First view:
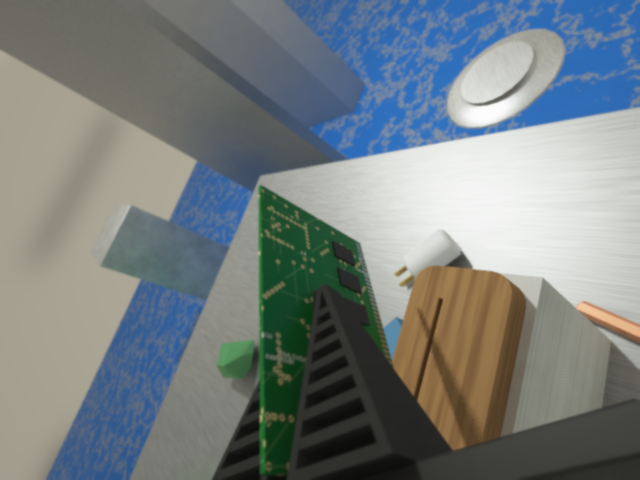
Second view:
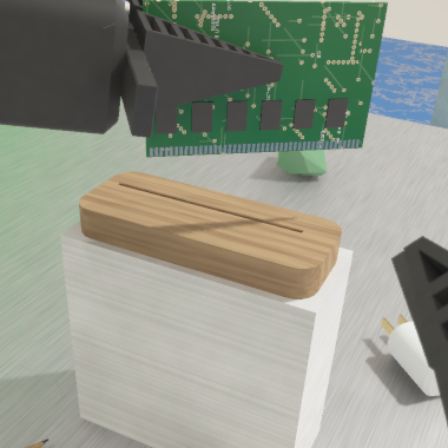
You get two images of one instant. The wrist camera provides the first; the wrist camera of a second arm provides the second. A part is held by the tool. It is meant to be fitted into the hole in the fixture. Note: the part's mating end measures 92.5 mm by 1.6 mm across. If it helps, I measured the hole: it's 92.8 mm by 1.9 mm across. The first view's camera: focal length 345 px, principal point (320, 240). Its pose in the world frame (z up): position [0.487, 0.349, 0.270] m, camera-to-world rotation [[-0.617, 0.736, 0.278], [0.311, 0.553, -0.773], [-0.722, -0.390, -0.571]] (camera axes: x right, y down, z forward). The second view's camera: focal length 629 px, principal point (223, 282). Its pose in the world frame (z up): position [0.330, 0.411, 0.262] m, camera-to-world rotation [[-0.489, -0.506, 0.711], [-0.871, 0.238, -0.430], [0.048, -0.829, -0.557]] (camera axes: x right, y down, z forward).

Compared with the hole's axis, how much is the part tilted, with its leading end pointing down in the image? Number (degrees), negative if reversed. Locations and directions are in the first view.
0

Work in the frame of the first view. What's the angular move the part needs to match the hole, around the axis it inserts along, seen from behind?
38 degrees clockwise

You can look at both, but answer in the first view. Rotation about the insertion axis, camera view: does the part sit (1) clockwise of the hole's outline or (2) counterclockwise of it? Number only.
2
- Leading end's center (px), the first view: (383, 333)
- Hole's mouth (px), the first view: (413, 404)
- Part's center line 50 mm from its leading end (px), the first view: (281, 294)
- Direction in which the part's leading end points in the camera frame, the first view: [0.72, 0.39, 0.57]
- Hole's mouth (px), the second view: (205, 206)
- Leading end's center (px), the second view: (257, 151)
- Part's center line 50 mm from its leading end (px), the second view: (268, 24)
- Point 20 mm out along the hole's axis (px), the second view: (206, 164)
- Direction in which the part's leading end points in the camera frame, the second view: [-0.05, 0.83, 0.56]
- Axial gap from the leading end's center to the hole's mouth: 30.7 mm
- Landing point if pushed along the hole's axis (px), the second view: (252, 217)
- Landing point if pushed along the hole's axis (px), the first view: (426, 349)
